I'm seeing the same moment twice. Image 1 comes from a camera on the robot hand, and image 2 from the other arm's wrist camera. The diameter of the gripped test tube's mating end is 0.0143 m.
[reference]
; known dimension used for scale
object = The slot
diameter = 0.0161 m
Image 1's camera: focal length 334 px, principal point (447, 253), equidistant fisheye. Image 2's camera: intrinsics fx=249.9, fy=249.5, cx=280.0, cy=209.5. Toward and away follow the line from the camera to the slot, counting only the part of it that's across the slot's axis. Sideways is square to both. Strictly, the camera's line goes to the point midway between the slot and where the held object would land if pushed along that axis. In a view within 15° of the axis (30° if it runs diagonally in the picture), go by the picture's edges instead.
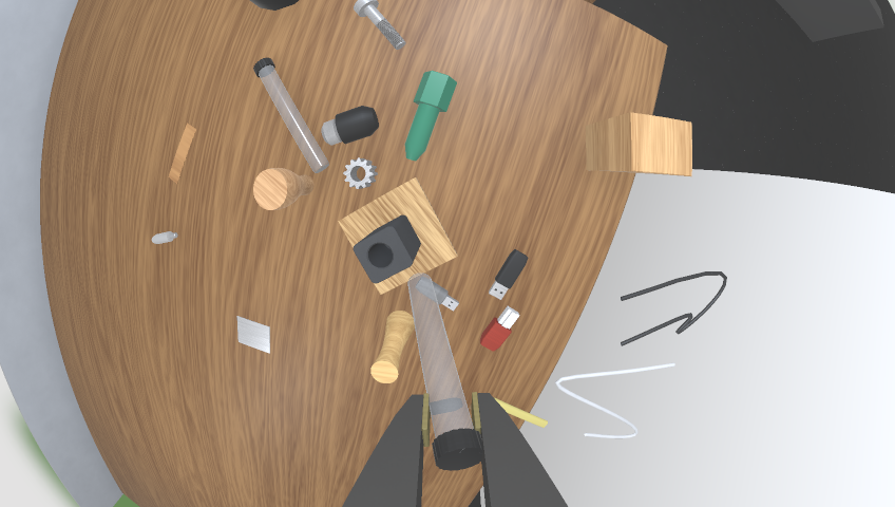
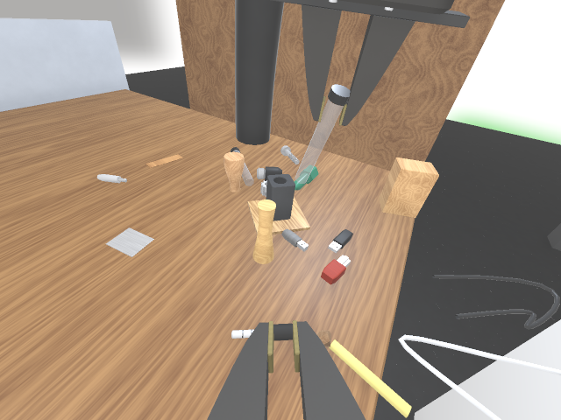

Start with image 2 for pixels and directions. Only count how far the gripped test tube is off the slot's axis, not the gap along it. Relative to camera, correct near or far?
Far
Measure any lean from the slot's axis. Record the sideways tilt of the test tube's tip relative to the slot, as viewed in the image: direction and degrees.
Left, 10°
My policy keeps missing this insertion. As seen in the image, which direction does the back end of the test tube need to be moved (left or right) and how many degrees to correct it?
Left, 10 degrees
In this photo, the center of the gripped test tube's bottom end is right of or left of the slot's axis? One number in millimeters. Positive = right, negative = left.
24.9
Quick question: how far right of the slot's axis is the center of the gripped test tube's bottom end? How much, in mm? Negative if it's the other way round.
24.9
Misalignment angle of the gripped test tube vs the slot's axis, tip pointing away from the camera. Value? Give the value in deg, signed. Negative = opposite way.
16
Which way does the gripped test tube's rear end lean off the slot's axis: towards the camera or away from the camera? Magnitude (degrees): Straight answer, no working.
16 deg towards
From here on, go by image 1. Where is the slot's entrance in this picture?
(380, 256)
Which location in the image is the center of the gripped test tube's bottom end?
(419, 282)
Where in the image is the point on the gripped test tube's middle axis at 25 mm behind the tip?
(425, 307)
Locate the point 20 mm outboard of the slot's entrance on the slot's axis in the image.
(372, 264)
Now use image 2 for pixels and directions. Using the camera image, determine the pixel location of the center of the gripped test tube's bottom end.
(300, 179)
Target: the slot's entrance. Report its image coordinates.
(280, 180)
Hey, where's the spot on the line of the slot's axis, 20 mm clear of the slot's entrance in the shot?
(281, 166)
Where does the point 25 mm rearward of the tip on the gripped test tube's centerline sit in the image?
(307, 164)
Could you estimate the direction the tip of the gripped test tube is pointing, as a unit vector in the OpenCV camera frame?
[-0.23, 0.55, 0.80]
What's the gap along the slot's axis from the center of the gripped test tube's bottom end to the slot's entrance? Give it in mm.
13.7 mm
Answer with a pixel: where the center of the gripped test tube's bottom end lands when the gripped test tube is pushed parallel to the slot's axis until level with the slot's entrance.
(299, 189)
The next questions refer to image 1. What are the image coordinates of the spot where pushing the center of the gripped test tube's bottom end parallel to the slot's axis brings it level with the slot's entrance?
(421, 275)
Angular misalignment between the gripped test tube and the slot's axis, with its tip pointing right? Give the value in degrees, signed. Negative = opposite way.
-17
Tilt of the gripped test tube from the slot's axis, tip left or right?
Left
